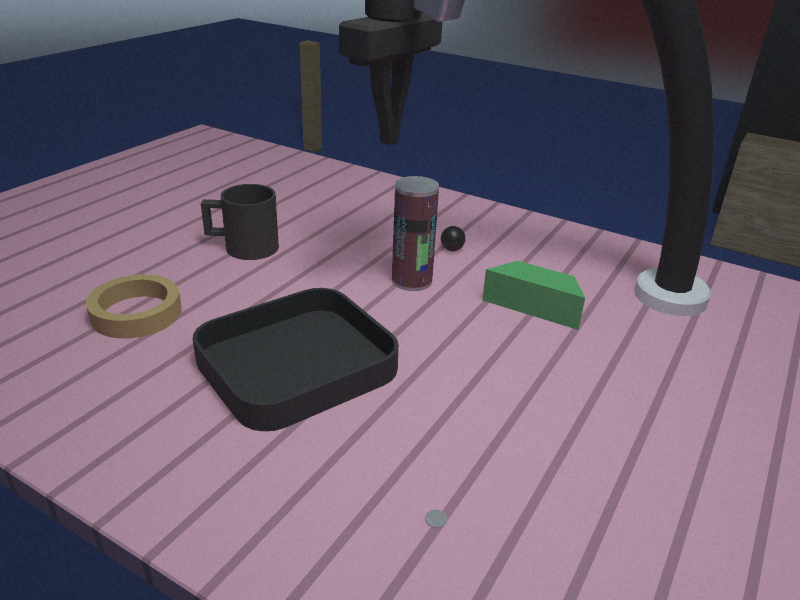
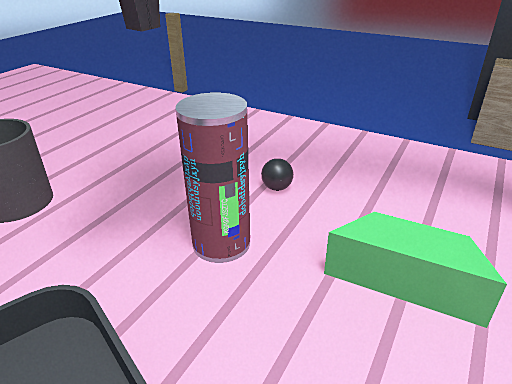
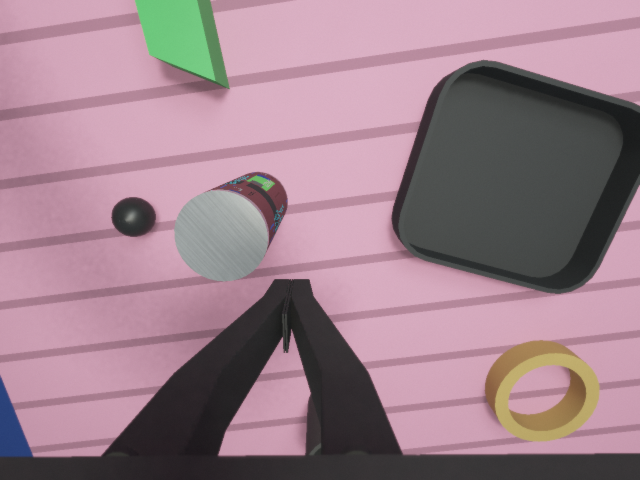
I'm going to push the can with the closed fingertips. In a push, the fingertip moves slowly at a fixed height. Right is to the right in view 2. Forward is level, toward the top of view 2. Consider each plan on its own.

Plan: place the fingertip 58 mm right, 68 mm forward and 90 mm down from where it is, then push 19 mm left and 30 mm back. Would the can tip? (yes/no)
yes

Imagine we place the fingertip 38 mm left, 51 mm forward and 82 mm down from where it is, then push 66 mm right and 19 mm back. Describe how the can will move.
It starts to tip over.

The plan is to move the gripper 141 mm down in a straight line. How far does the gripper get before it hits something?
About 109 mm

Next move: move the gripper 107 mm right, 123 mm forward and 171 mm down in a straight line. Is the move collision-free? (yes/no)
no

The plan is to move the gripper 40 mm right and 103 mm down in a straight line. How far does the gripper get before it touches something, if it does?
About 66 mm
